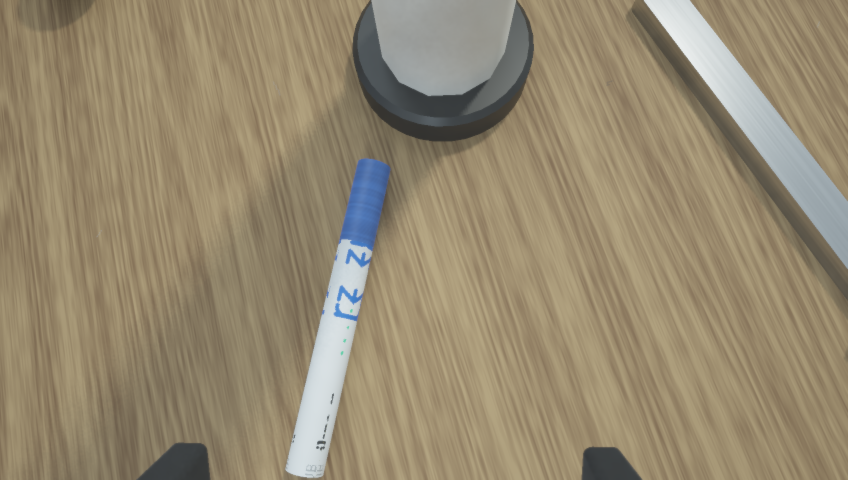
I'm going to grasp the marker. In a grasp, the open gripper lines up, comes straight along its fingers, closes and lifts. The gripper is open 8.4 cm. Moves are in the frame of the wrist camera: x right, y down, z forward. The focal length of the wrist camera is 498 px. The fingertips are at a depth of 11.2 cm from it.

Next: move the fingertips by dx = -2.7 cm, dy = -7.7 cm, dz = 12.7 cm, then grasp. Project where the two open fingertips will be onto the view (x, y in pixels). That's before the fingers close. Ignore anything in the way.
(267, 190) and (441, 189)

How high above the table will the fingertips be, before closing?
0.8 cm

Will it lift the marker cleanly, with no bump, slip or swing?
Yes

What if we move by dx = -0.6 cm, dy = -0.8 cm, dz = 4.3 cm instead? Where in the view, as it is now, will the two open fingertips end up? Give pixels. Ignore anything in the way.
(248, 383) and (517, 385)

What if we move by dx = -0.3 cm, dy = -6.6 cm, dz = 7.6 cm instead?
(286, 203) and (508, 202)

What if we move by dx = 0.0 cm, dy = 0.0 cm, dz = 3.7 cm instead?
(262, 413) and (542, 416)
